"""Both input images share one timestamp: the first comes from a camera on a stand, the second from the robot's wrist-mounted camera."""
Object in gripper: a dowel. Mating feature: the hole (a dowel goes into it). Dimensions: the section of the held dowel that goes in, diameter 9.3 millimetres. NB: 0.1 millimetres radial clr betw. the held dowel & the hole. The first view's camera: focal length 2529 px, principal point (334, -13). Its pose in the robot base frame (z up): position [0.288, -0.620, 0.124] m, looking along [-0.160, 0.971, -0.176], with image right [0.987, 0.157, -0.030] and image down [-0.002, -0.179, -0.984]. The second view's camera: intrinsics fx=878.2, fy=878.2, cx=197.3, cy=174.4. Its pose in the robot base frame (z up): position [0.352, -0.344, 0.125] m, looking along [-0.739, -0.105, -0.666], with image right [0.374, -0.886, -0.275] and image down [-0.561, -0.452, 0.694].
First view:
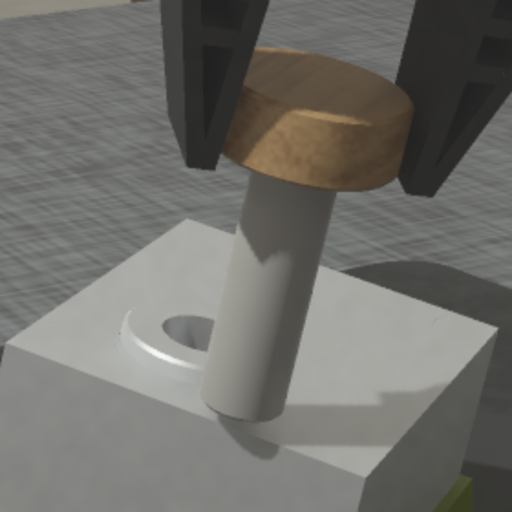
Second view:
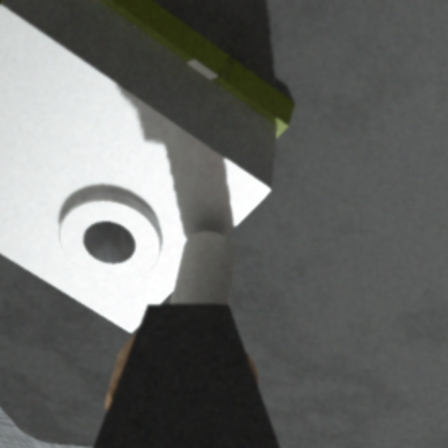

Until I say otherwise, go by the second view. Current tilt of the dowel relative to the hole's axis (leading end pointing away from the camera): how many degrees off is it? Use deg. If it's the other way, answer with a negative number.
0
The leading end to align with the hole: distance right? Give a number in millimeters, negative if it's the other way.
-17.1
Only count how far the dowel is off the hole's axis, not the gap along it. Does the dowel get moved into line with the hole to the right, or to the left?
left
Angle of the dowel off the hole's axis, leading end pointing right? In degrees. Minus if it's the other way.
0
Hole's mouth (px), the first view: (203, 333)
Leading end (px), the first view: (240, 404)
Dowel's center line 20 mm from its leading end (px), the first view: (281, 232)
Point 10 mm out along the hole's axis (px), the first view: (222, 252)
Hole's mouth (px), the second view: (109, 242)
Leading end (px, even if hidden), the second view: (209, 251)
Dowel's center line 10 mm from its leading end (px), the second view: (202, 289)
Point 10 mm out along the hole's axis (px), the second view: (96, 279)
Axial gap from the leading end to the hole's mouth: 0.1 mm
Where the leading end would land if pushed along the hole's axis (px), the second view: (209, 250)
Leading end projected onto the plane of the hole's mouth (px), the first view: (239, 406)
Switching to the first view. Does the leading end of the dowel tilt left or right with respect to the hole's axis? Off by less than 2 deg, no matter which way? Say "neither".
neither
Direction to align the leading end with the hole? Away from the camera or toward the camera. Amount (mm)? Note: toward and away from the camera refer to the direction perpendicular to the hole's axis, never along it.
16.6 mm away
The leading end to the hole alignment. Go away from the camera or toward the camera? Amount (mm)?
16.6 mm away
